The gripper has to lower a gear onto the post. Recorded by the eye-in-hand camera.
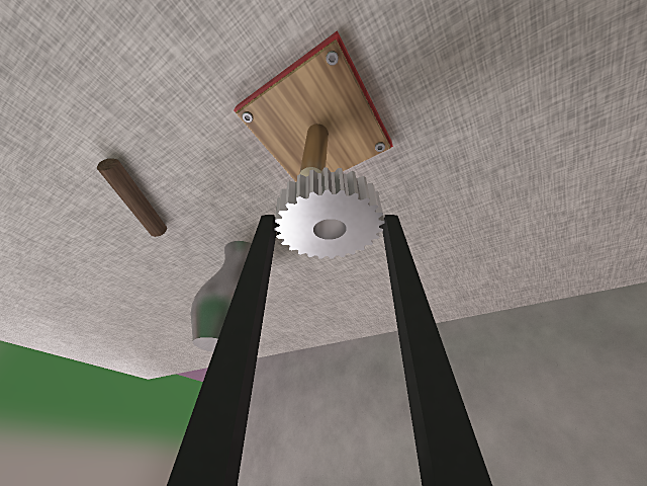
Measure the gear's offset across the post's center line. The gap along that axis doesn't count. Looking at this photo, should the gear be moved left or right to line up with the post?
It should be moved left.
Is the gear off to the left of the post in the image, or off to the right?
It's off to the right.
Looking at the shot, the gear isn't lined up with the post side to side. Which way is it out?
Right
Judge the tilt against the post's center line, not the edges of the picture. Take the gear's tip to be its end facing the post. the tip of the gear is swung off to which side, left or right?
left
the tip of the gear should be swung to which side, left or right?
right
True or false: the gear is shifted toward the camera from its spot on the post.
True
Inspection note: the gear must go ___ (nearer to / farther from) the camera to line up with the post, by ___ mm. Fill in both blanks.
Farther from, 1 mm
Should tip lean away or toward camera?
away
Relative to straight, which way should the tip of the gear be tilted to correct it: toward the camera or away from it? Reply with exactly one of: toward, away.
away
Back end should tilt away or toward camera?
toward
